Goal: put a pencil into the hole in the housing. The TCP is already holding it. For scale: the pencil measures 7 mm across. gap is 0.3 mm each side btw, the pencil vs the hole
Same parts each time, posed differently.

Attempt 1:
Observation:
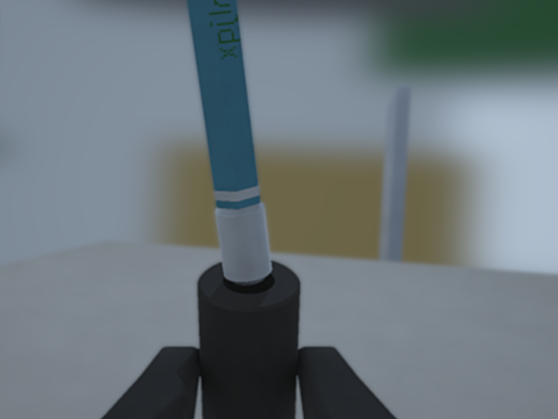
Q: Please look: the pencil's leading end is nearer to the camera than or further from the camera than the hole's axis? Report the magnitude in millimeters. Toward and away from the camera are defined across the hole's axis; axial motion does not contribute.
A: 0.0 mm
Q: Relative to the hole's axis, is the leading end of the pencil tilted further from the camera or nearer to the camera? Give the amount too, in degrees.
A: nearer, 5 degrees
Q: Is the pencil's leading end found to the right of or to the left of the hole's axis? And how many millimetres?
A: 0.0 mm
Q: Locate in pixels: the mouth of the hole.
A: (248, 280)
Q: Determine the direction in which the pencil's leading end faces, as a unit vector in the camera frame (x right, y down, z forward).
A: [0.12, 0.96, 0.27]

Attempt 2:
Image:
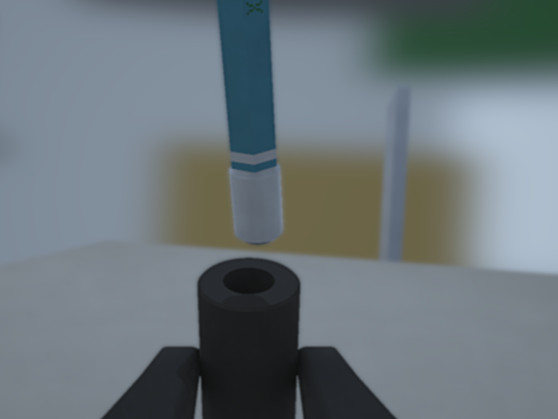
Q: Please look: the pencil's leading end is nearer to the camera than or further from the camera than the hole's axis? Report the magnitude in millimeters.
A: further, 1.5 mm
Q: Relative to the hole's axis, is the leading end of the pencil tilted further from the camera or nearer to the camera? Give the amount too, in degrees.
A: further, 5 degrees
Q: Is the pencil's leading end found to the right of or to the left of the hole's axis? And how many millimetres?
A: right, 1.5 mm
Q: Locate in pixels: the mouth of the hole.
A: (248, 280)
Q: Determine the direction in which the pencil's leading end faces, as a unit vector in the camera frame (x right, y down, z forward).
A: [0.07, 0.90, 0.43]

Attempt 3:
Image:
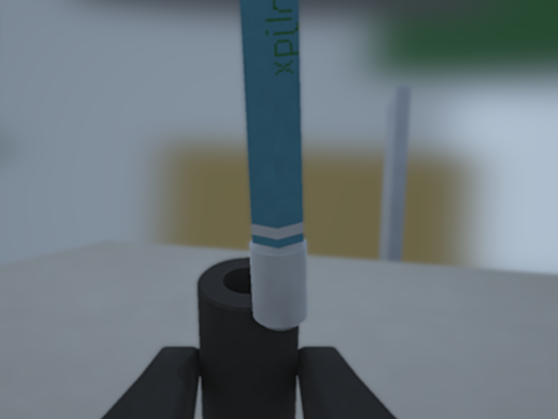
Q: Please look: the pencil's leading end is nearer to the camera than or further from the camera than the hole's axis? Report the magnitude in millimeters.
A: nearer, 10.2 mm
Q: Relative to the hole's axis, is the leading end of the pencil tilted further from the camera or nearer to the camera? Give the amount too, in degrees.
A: nearer, 2 degrees
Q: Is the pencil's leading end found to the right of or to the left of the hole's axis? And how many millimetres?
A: right, 4.4 mm
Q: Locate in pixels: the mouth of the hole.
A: (248, 280)
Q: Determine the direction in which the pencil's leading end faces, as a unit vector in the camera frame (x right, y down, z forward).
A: [0.05, 0.95, 0.32]

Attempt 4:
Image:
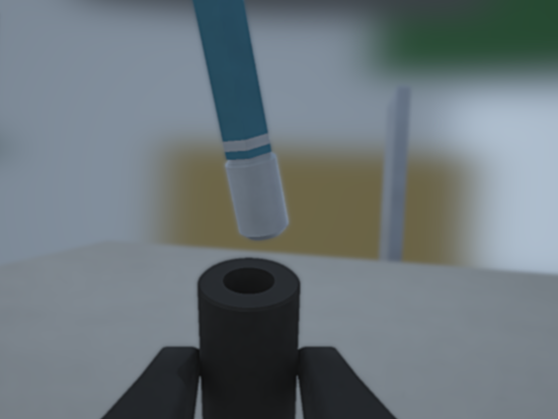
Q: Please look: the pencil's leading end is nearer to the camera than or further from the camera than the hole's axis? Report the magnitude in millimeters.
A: nearer, 1.3 mm
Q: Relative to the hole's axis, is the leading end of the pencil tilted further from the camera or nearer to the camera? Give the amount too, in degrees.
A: nearer, 4 degrees
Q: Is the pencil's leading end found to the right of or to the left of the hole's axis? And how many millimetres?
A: right, 2.3 mm
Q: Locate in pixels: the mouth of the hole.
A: (248, 280)
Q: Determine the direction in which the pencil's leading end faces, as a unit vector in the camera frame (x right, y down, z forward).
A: [0.19, 0.94, 0.27]

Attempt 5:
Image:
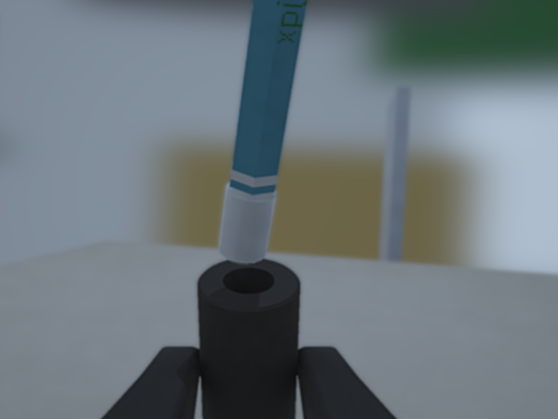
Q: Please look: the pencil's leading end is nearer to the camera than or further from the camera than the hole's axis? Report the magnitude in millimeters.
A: further, 0.7 mm
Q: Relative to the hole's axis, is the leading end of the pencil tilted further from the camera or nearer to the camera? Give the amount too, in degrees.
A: further, 5 degrees
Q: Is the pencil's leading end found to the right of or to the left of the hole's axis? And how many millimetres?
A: left, 1.0 mm
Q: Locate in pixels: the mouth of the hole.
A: (248, 280)
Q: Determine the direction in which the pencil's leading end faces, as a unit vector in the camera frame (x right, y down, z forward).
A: [-0.13, 0.89, 0.43]

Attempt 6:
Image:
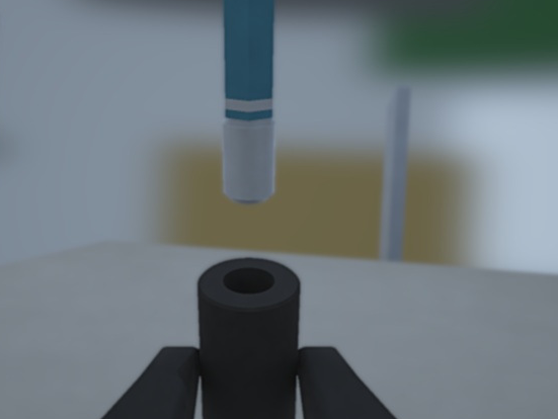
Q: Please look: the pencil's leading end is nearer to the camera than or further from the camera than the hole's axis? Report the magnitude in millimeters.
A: 0.0 mm
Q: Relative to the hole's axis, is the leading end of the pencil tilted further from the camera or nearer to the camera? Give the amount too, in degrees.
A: 0 degrees
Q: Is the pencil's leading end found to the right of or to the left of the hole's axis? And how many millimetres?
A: 0.0 mm
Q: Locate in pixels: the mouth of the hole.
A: (248, 280)
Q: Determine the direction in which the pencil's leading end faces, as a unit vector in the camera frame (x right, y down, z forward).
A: [0.00, 0.94, 0.35]
